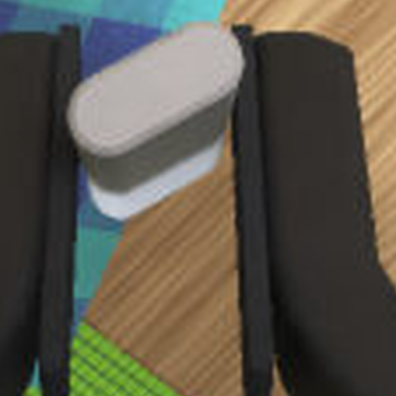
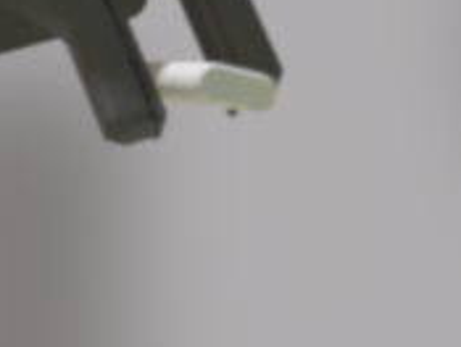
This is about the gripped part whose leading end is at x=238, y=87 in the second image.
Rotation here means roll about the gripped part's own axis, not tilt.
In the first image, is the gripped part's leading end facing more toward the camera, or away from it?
Away
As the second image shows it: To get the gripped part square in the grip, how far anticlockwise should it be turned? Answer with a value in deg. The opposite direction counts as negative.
29
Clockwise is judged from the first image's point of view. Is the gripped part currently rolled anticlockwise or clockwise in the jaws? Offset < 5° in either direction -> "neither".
Anticlockwise
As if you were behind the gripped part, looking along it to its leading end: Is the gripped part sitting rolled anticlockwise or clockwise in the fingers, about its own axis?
Anticlockwise
